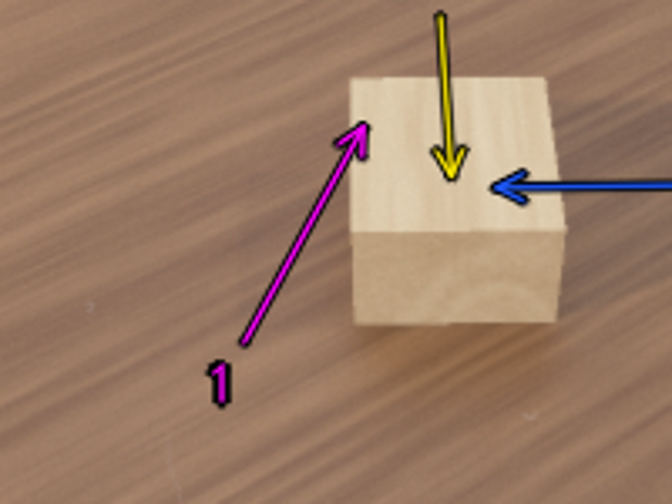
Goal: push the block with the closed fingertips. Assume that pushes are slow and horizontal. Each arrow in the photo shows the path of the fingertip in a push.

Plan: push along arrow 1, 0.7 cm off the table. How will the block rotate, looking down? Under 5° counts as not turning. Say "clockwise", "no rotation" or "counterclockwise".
clockwise
